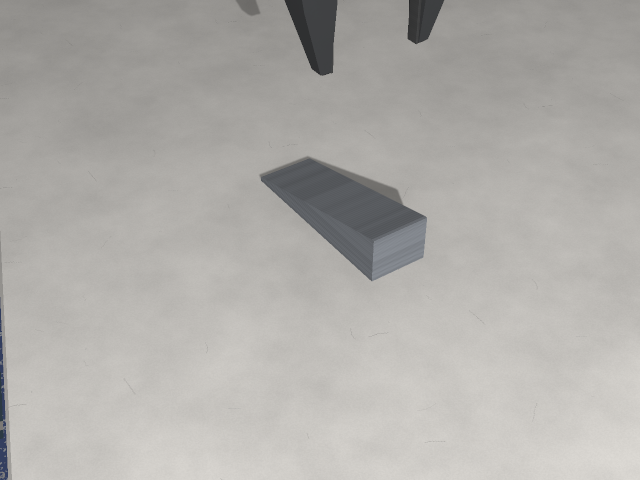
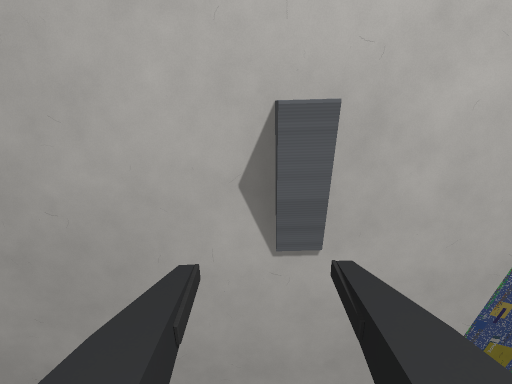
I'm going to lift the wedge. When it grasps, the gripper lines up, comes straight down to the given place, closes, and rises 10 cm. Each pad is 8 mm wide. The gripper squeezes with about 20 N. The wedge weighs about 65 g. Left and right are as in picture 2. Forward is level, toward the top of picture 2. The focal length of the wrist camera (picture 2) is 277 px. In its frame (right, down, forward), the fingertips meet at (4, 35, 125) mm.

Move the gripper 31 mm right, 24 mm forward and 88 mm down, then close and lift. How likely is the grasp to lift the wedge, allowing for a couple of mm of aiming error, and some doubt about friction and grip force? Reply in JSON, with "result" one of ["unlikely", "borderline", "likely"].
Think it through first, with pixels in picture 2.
Open fingertips: (263, 171) and (344, 169)
Their height above the table: 8 mm
Way in: clear.
The fingers overlap it by 11 mm from their tips.
Width at the pads: 37 mm
Once gripped, the pads press on it head-on.
Weight: about 65 g
Center of mass: (302, 163), 6 mm horizontally from the middle of where it's gripped
The pads can hold that.
Answer: {"result": "likely"}

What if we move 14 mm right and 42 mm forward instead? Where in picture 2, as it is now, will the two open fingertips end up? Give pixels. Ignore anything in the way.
(227, 181) and (373, 177)

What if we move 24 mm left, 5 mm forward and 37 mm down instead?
(169, 224) and (272, 222)
